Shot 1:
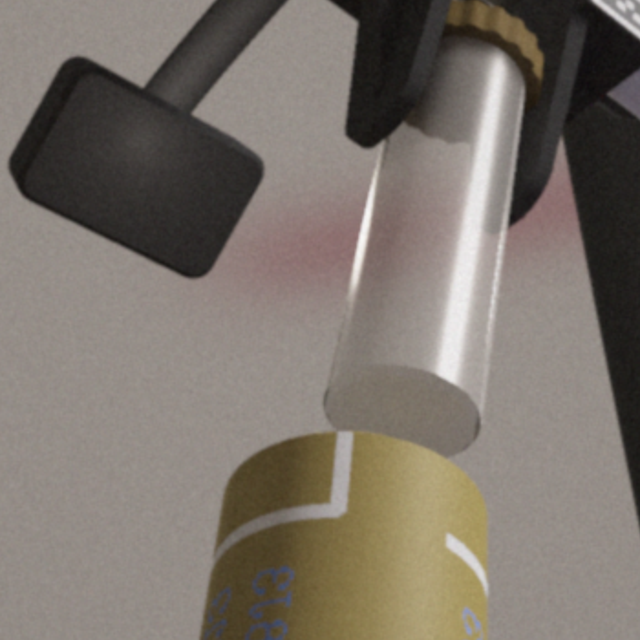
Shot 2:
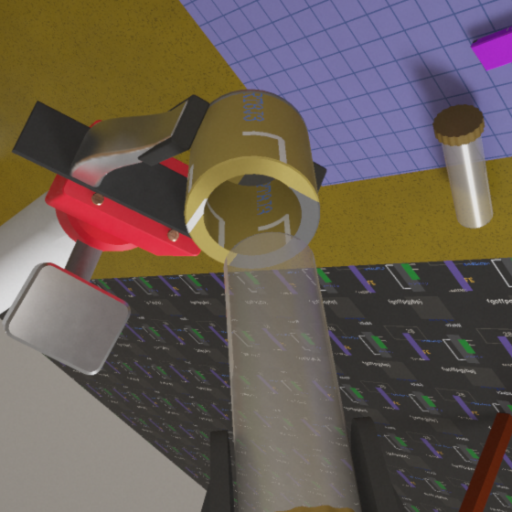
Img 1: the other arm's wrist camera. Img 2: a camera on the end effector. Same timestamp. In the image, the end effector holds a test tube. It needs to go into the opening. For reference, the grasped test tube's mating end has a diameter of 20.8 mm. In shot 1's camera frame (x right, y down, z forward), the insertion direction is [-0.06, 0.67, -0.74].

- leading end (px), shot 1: (400,421)
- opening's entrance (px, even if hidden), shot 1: (354,512)
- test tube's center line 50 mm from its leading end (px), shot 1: (447,158)
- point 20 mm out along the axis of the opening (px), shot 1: (365,387)
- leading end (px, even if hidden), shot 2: (269,263)
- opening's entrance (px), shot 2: (252,216)
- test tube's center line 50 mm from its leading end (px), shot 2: (292,454)
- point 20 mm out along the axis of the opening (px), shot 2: (254,267)
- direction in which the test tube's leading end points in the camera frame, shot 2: [-0.10, -0.67, 0.74]
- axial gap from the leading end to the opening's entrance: 13.8 mm
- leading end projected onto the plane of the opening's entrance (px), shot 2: (267,228)
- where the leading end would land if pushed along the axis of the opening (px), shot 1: (395,509)
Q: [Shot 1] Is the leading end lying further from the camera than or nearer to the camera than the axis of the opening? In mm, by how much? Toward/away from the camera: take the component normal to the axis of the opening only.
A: nearer, 1.1 mm
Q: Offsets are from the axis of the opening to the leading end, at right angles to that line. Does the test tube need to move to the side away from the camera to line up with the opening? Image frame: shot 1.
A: Yes
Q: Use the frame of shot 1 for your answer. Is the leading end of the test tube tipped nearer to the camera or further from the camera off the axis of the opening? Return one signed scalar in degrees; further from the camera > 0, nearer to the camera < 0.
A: 3.1
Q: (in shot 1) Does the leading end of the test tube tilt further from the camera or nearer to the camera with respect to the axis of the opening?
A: further
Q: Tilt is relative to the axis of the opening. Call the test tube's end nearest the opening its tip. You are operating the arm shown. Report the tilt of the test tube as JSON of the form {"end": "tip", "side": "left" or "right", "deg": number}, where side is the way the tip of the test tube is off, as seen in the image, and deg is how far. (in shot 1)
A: {"end": "tip", "side": "left", "deg": 5.6}
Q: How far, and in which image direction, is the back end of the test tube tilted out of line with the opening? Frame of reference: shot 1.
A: 5.6° to the right
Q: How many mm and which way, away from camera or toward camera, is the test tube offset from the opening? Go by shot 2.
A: 3.8 mm away from the camera.
